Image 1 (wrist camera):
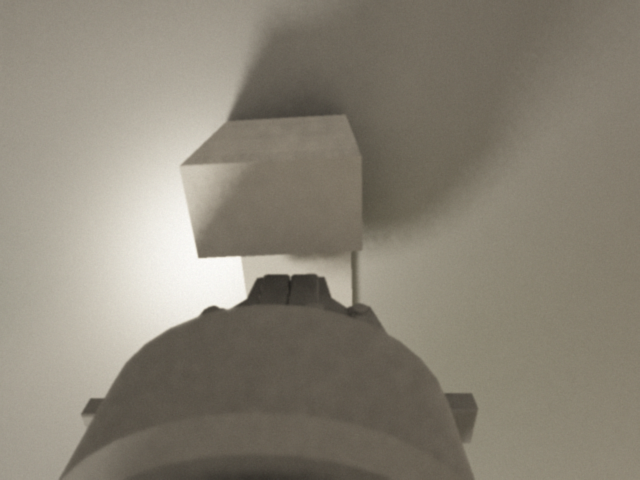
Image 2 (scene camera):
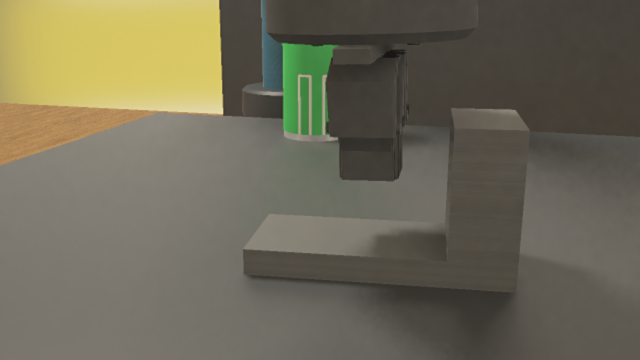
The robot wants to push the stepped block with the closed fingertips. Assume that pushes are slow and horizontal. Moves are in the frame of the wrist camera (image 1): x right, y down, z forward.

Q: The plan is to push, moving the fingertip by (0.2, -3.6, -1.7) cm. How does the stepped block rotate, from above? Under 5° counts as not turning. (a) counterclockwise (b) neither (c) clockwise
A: b

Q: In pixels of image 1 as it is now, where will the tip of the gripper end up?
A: (293, 201)

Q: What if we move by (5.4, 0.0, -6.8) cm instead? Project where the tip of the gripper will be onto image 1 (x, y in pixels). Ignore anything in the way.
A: (529, 348)

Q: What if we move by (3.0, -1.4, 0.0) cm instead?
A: (373, 262)
